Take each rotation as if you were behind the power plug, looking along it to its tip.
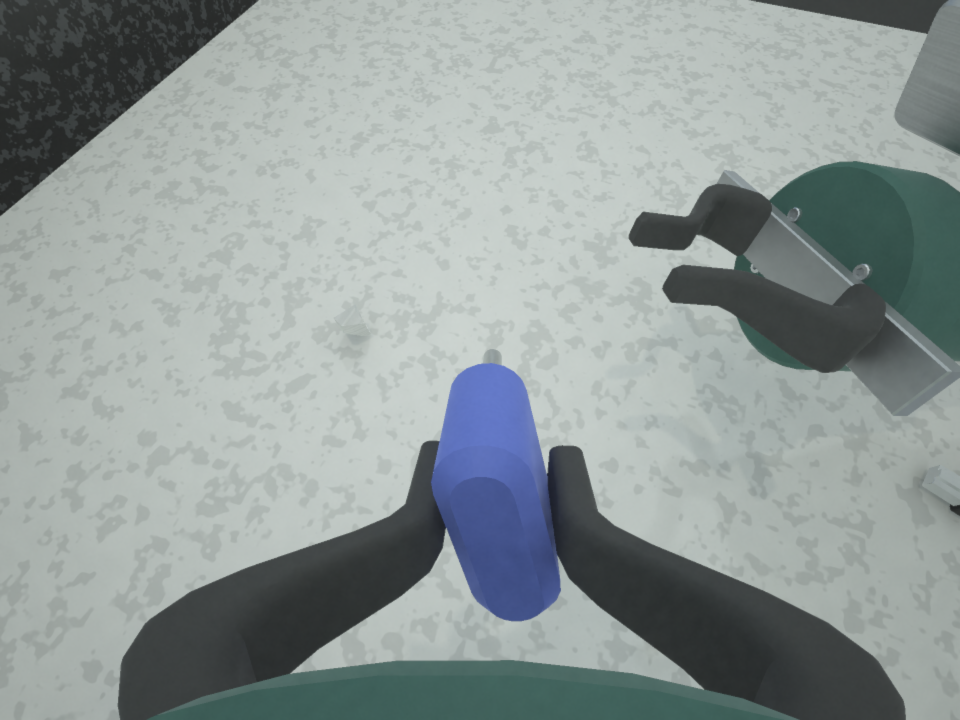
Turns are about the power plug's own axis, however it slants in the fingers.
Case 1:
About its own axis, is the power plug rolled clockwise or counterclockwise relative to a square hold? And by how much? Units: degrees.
counterclockwise, 15 deg

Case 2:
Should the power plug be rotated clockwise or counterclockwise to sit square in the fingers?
clockwise
